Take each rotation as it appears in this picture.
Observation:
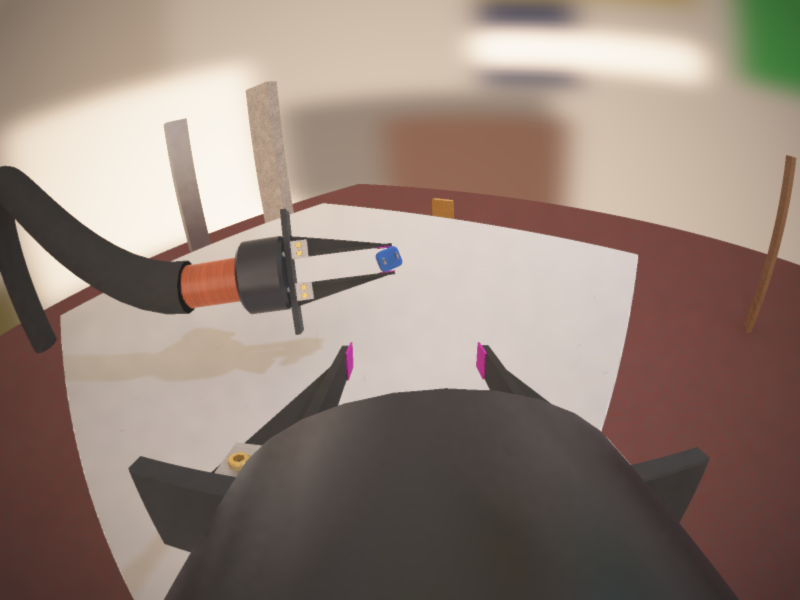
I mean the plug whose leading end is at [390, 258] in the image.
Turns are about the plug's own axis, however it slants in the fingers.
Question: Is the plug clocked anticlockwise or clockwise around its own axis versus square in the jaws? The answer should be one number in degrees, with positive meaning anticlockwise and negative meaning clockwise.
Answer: +16

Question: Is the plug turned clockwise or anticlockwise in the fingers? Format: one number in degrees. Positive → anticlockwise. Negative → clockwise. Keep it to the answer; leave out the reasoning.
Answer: +16
